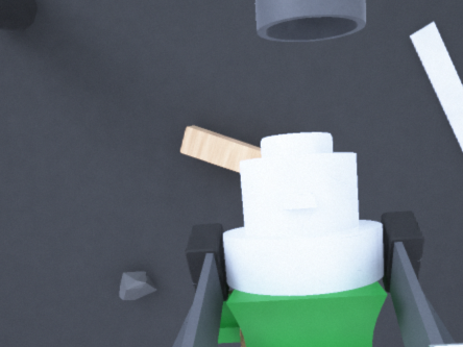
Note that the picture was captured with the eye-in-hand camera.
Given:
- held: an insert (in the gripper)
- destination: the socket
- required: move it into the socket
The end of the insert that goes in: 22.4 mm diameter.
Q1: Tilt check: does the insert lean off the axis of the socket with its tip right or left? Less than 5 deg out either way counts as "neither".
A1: neither

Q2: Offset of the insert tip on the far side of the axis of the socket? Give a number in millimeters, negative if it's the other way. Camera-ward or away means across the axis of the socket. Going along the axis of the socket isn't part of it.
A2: 9

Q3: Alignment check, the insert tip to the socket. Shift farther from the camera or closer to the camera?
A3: Closer

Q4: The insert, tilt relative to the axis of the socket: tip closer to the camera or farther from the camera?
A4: Farther

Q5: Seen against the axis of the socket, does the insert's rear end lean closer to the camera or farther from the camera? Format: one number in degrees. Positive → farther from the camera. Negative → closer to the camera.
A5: -5

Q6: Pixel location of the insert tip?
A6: [296, 136]

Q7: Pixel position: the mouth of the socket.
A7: [310, 29]

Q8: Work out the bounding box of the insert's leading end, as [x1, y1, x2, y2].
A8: [262, 132, 330, 140]

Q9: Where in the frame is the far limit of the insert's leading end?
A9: [296, 139]

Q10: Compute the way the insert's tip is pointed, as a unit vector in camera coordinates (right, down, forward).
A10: [-0.07, -0.99, -0.14]

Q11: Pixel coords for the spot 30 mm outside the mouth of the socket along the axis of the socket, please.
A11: [314, 141]

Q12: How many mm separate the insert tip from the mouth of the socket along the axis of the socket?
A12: 28 mm

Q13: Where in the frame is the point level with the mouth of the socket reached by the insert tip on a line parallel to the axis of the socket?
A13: [291, 38]
